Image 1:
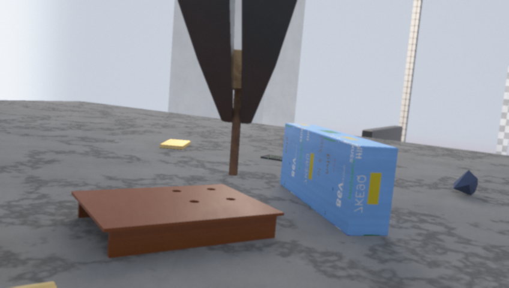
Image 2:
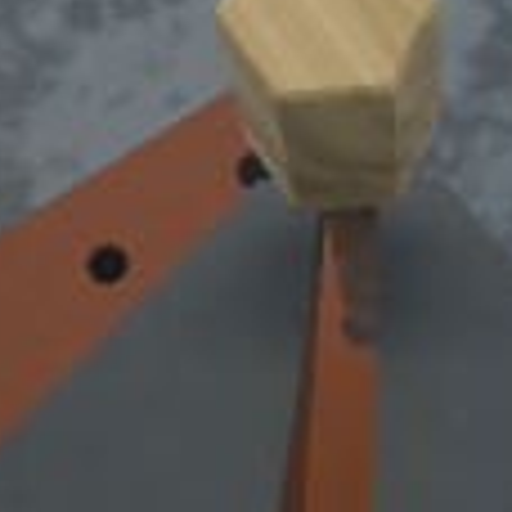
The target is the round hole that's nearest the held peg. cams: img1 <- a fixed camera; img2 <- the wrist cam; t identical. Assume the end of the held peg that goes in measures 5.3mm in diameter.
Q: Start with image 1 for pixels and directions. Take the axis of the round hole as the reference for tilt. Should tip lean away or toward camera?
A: away

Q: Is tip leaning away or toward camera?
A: toward

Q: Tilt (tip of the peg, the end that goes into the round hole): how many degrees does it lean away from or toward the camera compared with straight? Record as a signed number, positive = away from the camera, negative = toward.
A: -4°
